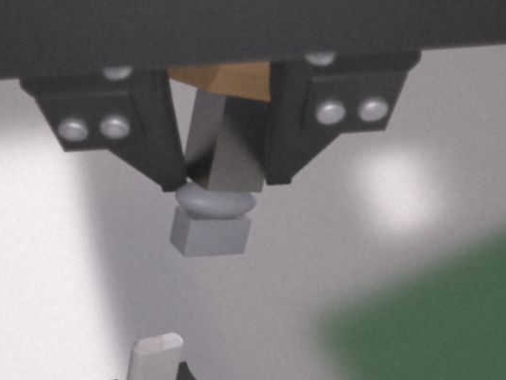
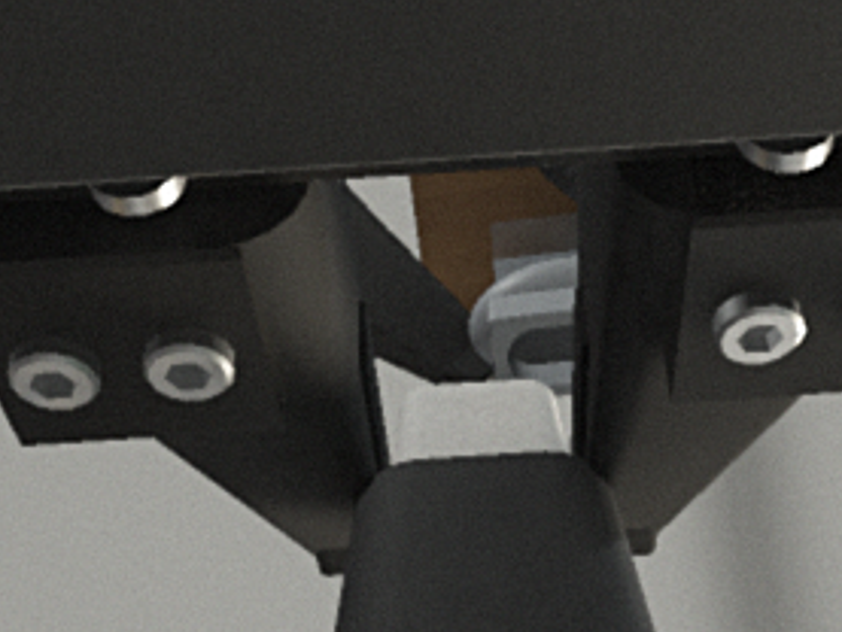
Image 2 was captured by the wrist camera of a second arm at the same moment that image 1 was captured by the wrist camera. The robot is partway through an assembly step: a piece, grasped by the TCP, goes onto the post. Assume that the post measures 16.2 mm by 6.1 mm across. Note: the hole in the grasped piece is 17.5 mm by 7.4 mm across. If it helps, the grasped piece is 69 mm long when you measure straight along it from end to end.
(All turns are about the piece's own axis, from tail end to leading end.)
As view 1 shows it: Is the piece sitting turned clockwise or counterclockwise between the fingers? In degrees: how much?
counterclockwise, 30 degrees
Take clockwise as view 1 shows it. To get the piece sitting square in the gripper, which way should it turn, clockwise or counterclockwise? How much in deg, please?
clockwise, 30 degrees
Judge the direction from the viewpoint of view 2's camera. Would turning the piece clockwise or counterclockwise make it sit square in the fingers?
counterclockwise
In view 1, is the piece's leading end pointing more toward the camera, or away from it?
away
